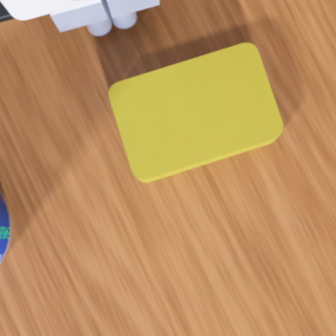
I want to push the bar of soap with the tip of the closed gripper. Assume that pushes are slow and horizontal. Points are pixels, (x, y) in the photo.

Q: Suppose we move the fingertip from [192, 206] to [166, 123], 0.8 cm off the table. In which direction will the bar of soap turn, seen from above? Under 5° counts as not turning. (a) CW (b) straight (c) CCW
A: a
